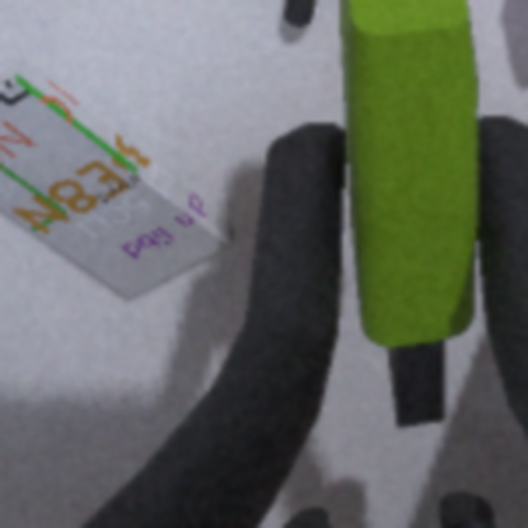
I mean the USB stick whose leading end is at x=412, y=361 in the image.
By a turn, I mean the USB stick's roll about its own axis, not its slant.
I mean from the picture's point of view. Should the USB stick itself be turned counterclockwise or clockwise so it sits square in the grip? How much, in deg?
Clockwise, 7 degrees

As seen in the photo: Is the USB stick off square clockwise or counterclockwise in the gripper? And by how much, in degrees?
Counterclockwise, 7 degrees
